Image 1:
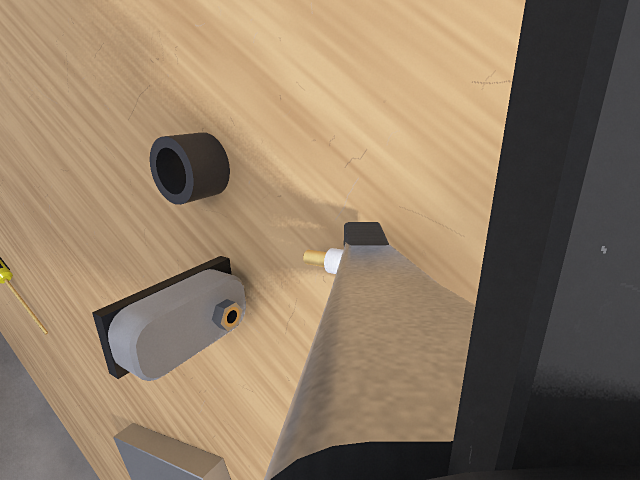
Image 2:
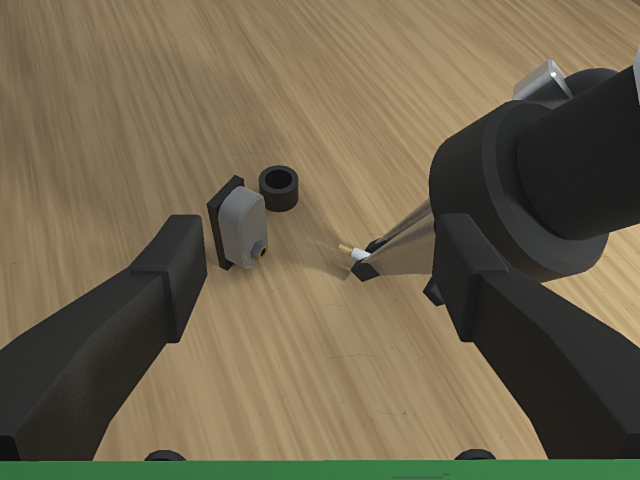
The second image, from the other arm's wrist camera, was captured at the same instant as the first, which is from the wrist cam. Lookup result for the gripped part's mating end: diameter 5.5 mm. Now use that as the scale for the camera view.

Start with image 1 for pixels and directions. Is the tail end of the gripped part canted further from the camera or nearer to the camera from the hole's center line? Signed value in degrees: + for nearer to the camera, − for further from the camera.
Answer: 1
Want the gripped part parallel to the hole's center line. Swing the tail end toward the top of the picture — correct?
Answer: no
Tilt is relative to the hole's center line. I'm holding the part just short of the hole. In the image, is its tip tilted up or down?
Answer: Down
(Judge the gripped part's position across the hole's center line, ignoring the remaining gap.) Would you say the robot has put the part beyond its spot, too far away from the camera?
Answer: No
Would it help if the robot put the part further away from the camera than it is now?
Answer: Yes
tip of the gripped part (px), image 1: [306, 256]
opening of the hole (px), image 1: [231, 316]
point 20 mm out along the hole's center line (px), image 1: [265, 329]
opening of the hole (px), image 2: [263, 252]
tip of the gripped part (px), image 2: [338, 247]
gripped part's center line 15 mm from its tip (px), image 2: [358, 255]
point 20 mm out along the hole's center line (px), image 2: [289, 265]
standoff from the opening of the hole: 37.6 mm
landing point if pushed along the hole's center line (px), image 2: [290, 225]
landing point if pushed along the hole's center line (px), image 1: [234, 240]
